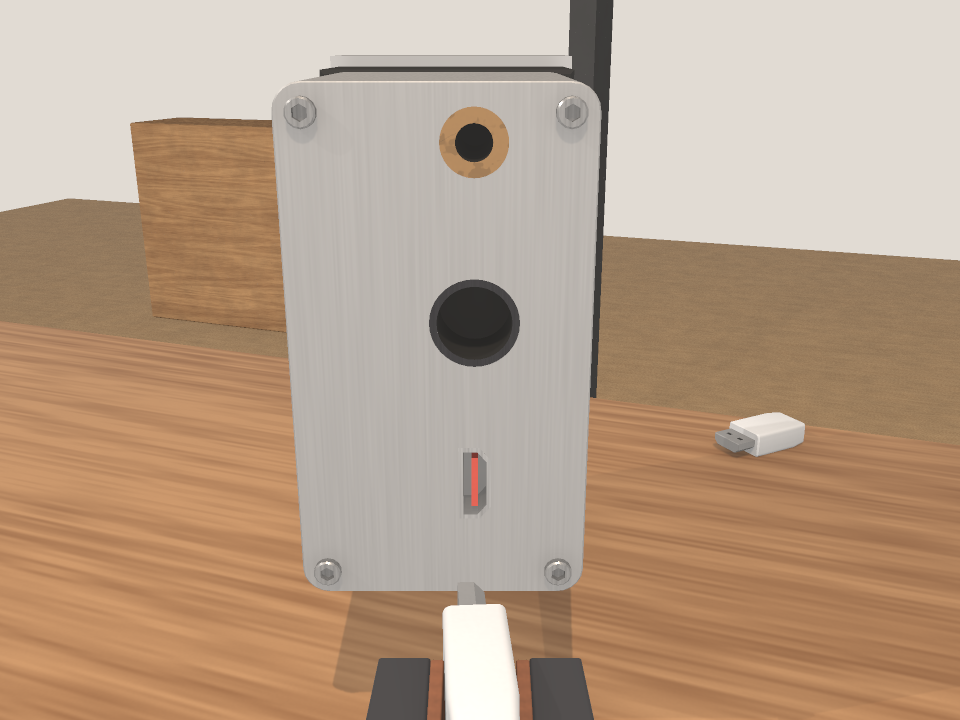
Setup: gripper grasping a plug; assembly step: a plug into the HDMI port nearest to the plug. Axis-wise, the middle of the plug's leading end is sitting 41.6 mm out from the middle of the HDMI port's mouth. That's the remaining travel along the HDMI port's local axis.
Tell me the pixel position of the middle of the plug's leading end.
[471, 617]
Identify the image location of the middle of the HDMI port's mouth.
[474, 483]
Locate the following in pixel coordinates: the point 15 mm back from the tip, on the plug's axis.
[476, 673]
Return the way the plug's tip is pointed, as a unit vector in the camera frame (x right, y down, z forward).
[-0.07, -0.32, 0.95]
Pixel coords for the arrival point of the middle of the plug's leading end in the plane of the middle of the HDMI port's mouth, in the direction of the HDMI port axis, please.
[472, 502]
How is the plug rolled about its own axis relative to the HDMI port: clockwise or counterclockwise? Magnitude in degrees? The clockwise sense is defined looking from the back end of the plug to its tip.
0 degrees
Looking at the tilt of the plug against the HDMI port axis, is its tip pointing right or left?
Left
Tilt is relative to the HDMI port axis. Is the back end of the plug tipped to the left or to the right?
right
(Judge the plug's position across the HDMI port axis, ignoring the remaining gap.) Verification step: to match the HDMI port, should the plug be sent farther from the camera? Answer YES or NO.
NO
